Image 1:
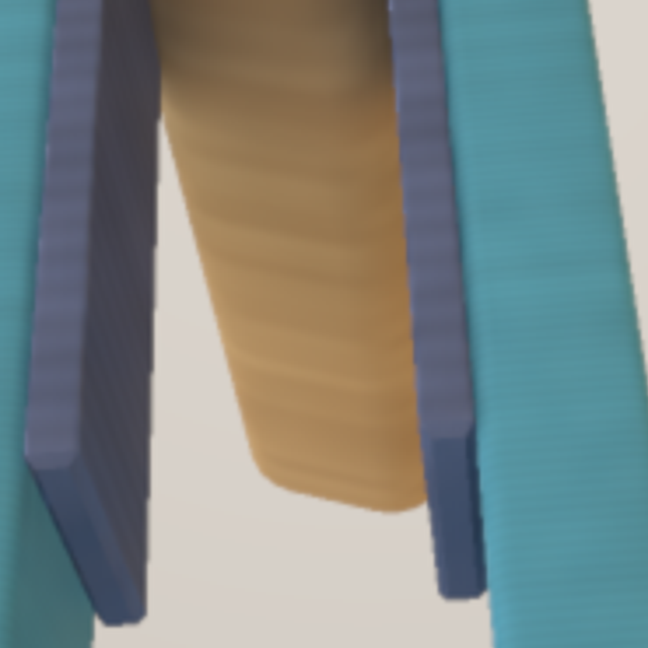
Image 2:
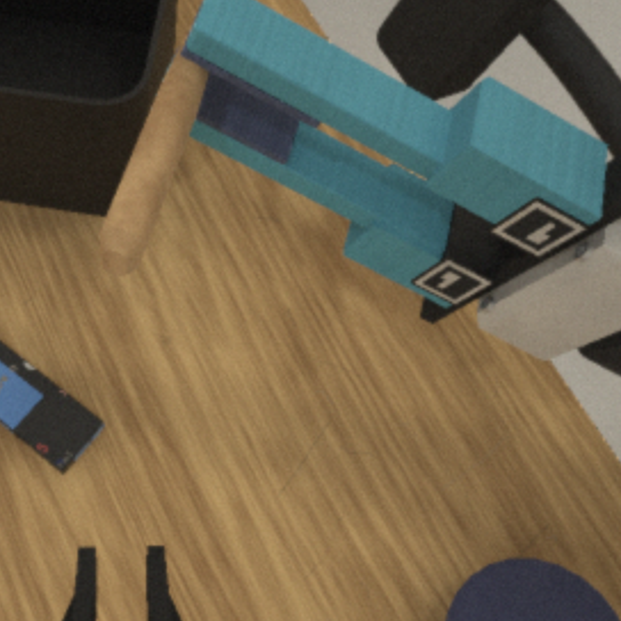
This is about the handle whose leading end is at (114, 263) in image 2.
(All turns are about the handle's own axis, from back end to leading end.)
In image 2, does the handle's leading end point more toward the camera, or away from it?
toward

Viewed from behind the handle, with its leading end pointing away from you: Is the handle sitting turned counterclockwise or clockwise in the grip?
clockwise

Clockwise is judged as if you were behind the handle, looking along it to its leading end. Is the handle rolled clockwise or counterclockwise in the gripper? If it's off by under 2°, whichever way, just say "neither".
clockwise

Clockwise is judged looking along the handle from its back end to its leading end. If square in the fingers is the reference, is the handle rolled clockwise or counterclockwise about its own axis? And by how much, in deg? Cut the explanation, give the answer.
clockwise, 18.2°
